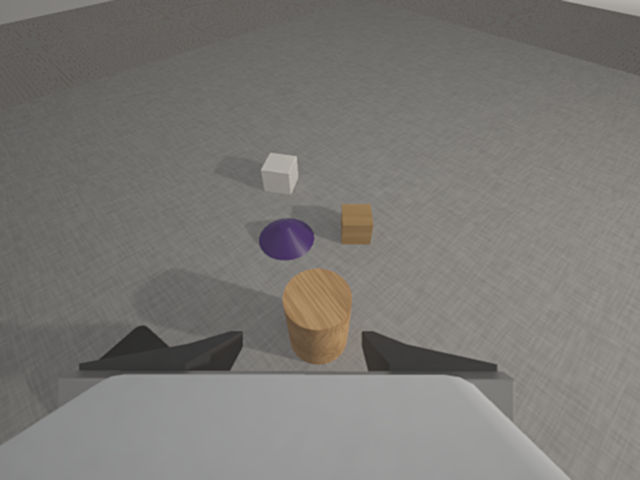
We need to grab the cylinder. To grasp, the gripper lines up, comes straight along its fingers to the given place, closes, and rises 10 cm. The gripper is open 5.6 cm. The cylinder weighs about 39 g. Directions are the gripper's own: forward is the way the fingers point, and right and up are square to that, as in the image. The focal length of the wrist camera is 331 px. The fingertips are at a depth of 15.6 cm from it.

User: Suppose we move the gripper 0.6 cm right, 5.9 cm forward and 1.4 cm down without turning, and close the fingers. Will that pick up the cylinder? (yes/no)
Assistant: yes

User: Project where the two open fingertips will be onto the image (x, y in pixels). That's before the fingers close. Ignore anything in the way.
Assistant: (274, 332) and (361, 332)

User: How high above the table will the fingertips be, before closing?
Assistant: 1.5 cm
